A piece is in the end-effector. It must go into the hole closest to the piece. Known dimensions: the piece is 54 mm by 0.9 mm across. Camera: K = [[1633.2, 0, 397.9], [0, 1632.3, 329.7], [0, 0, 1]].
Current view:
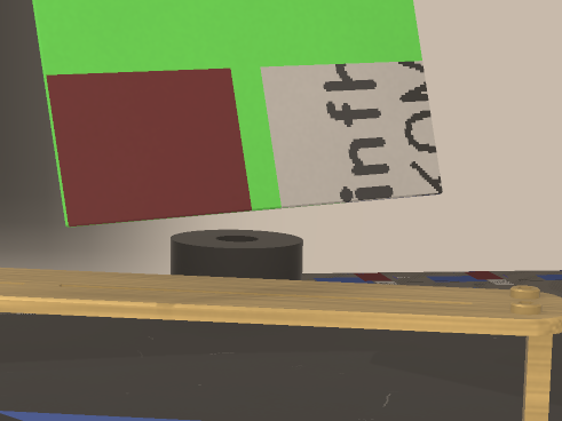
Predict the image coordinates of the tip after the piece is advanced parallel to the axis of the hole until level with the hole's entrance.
(265, 295)
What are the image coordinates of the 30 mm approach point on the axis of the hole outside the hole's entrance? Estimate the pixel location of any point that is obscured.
(268, 62)
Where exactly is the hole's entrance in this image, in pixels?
(264, 294)
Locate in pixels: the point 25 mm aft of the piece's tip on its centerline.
(237, 19)
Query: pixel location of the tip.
(266, 209)
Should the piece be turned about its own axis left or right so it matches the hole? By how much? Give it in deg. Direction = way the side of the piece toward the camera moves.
left, 36°
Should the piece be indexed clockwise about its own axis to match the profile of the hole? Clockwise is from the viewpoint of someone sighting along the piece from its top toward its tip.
yes
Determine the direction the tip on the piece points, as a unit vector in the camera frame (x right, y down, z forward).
[0.15, 0.99, -0.02]
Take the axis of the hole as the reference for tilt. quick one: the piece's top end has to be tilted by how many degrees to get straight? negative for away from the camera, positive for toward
+13°
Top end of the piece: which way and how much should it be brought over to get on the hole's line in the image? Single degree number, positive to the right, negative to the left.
10°
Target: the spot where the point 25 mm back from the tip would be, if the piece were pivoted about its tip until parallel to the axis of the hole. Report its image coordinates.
(270, 12)
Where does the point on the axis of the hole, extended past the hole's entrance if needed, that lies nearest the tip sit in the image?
(265, 208)
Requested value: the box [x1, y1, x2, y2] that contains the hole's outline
[65, 284, 465, 304]
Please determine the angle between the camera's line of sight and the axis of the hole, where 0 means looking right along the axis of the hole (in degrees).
80°
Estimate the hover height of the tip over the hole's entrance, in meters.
0.0113 m
